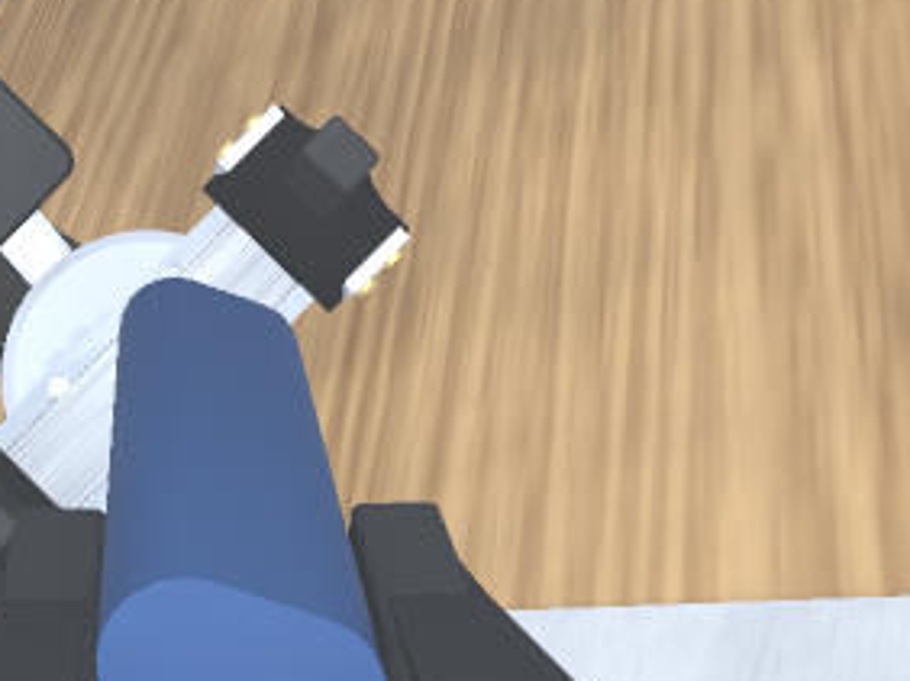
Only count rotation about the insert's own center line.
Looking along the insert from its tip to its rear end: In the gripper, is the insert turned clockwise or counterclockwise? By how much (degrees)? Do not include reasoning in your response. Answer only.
counterclockwise, 21°
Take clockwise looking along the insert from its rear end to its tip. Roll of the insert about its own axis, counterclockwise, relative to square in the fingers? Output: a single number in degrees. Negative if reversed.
-21
